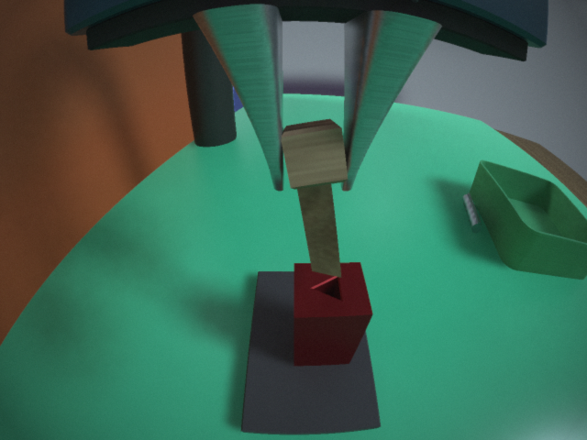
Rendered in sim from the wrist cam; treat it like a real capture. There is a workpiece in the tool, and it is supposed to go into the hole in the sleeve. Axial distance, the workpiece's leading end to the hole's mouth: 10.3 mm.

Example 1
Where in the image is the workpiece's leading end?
[330, 269]
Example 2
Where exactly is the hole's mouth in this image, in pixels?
[330, 287]
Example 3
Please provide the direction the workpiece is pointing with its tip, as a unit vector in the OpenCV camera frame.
[0.18, 0.87, 0.46]
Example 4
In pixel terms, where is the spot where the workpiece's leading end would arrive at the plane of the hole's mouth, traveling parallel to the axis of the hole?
[327, 287]
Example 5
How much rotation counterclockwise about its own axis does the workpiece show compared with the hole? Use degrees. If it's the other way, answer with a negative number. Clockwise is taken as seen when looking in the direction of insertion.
0
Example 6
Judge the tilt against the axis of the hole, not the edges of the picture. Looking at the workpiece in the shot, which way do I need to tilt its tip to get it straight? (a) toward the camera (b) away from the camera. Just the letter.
b
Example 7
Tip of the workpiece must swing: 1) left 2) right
1
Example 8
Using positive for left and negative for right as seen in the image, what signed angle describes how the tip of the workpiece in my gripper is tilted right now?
-12°
